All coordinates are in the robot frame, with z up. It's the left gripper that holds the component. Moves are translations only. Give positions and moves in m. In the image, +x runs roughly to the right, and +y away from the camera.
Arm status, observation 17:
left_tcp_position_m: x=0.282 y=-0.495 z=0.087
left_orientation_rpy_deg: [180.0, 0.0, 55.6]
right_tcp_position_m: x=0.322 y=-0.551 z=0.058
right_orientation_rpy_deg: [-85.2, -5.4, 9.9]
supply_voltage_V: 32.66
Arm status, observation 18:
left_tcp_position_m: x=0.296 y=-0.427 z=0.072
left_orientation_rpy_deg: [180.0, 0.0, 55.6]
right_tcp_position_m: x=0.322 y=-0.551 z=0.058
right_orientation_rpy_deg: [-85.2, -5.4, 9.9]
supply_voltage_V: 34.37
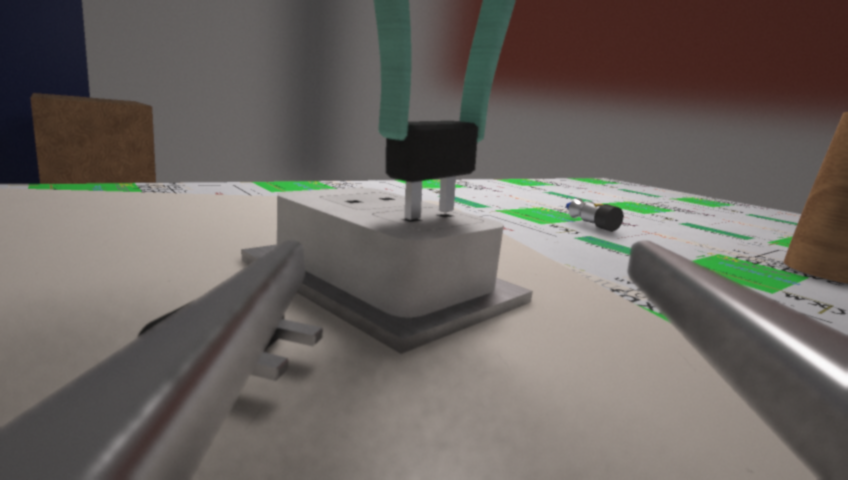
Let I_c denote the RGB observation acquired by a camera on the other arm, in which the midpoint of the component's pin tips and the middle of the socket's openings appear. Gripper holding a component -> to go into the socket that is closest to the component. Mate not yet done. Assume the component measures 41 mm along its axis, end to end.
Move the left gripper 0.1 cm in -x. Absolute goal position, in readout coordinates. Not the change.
x=0.295 y=-0.427 z=0.072
